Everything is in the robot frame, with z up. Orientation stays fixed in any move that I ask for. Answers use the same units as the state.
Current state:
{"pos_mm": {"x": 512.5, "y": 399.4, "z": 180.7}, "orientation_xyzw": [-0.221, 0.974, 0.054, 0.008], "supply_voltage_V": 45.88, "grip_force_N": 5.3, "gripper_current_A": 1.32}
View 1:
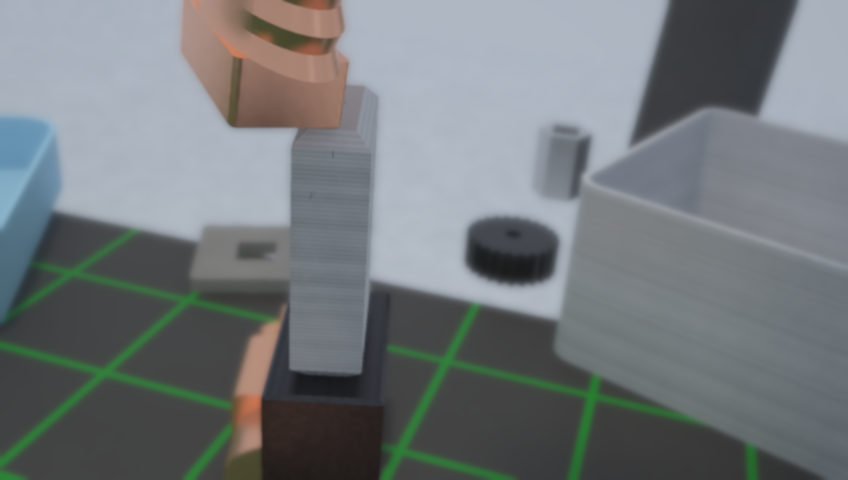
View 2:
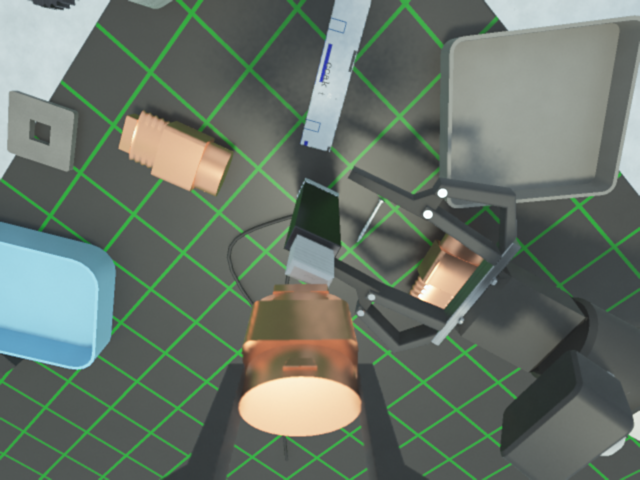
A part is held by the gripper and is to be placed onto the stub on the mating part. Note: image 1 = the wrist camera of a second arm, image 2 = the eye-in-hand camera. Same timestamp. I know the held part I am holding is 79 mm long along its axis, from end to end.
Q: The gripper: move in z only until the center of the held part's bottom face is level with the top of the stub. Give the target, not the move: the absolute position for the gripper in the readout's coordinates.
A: {"x": 512.5, "y": 399.4, "z": 179.2}

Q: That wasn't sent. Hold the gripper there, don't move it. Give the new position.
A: {"x": 512.5, "y": 399.4, "z": 180.7}
